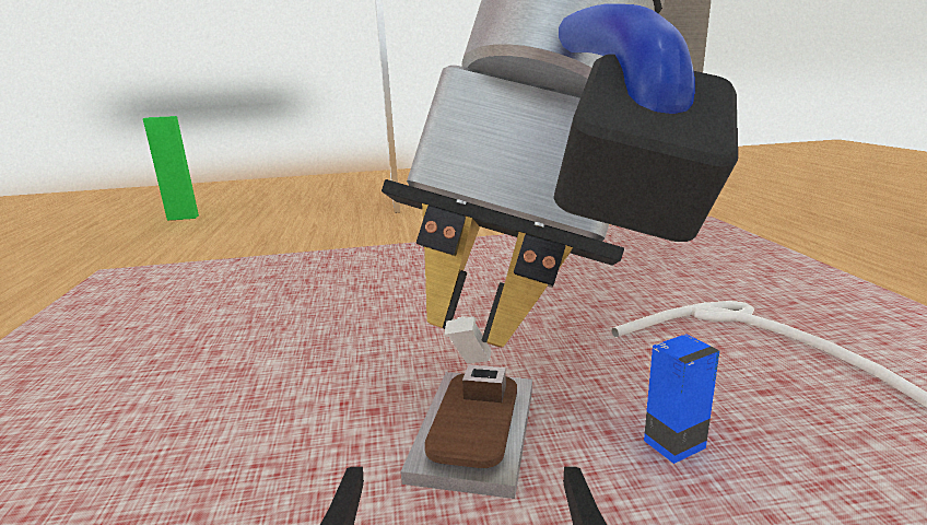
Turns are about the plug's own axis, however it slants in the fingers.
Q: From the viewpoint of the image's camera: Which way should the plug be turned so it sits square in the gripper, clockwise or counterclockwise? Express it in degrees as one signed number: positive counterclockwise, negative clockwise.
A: -14
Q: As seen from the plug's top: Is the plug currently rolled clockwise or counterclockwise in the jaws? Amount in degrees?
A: counterclockwise, 14°
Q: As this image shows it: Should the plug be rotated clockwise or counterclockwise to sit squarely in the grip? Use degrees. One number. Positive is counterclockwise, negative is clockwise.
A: -14
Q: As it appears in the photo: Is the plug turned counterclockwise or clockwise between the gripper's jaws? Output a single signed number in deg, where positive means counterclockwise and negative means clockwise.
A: 14
